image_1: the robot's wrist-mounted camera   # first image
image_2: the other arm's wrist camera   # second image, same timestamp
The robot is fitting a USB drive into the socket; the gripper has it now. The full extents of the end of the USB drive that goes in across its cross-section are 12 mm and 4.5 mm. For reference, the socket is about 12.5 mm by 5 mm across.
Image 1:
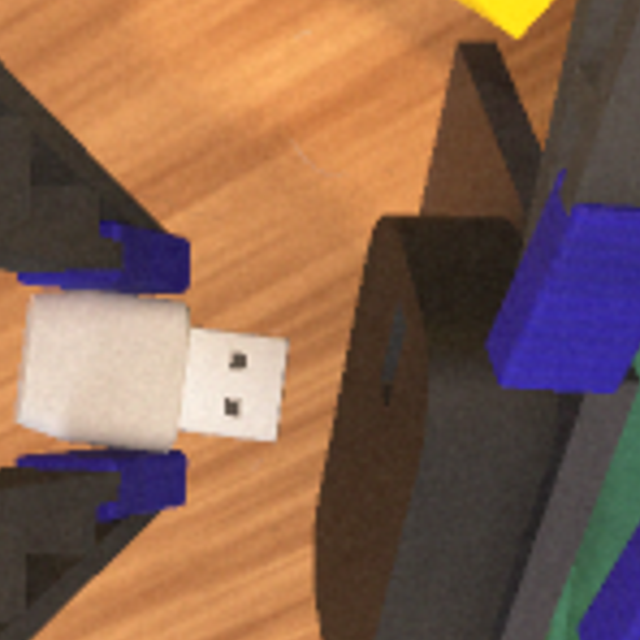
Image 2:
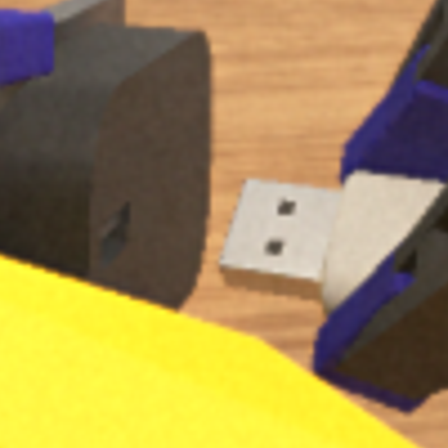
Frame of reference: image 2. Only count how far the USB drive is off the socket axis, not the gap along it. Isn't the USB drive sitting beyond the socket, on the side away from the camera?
Yes

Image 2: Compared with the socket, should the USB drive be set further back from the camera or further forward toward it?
Further forward

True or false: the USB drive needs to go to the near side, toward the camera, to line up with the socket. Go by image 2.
True

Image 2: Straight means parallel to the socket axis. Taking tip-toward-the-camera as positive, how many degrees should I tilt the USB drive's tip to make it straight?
7.7 degrees

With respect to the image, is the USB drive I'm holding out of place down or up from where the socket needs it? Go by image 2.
up

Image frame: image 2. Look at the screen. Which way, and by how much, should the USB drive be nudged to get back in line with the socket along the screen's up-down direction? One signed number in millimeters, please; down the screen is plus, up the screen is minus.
+2 mm

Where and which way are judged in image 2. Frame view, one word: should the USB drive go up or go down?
down
